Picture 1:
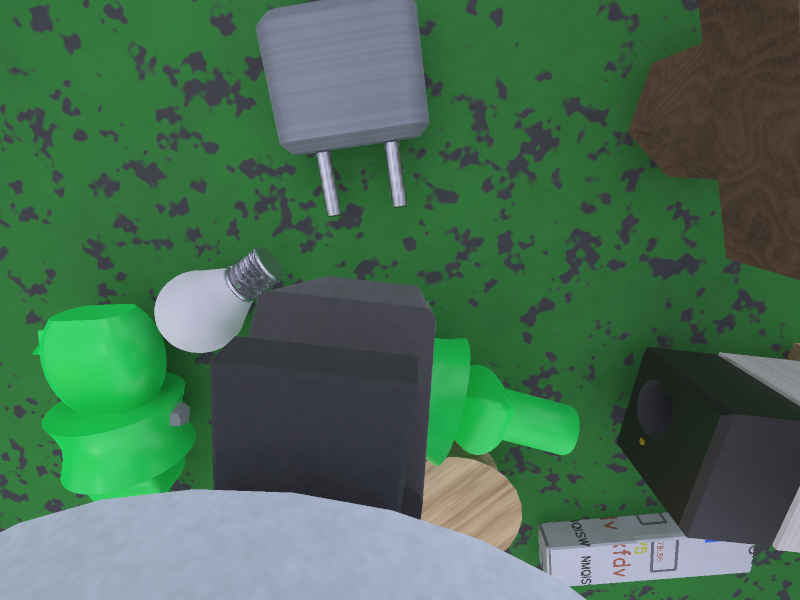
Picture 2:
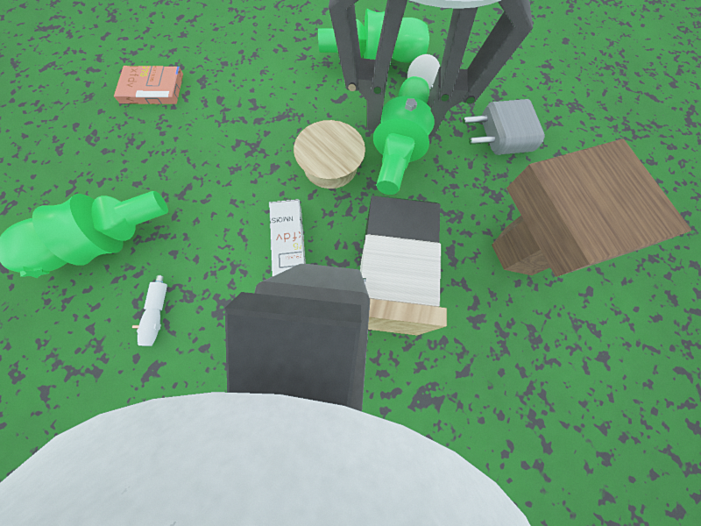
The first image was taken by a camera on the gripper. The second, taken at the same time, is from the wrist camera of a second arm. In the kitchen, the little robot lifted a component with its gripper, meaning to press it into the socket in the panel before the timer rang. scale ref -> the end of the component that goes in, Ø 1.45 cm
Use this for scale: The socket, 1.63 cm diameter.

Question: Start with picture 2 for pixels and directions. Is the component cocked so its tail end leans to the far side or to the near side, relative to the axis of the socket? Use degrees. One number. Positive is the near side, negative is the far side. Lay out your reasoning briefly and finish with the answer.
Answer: Leading end at (387, 187)
50 mm back along its center line: (404, 126)
If it were straight, that would be at (393, 124)
The difference has a component of 1.8 px to the far side
At about 1.17 px/mm, that's 1.8 / 1.17 = 1.5 mm
Its tail end leans asin(1.5 / 50) = 2° that way, so its leading end points to the near side
=> -2
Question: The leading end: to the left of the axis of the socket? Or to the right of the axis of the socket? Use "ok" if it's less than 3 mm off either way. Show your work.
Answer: Leading end at (387, 187), socket at (404, 219)
Gap along the axis ≈ 21.6 mm
Pushed straight in, it lands at (384, 218)
Its miss has a component of 19.3 px left
Scale that way ≈ 1.7 px/mm
Offset = 19.3 / 1.7 = 11.4 mm
=> left
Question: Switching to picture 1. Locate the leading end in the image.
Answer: (567, 430)
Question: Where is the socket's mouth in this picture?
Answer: (653, 409)
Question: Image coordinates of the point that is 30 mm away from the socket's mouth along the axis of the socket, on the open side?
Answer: (549, 397)
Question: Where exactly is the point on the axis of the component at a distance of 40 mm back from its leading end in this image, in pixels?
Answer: (437, 396)
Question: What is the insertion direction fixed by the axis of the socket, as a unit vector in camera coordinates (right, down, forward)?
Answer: [0.99, 0.11, 0.01]
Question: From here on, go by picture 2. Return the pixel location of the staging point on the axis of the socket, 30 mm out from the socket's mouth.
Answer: (406, 176)
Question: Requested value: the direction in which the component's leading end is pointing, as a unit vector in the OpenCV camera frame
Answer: [-0.27, 0.91, -0.31]
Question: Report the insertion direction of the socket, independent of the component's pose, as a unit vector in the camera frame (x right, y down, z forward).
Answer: [-0.12, 0.94, -0.31]
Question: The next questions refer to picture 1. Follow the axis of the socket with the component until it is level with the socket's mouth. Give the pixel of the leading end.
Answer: (639, 438)
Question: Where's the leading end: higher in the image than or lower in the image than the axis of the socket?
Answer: lower
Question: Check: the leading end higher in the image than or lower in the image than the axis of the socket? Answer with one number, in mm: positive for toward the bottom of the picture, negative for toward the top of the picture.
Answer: 8.6
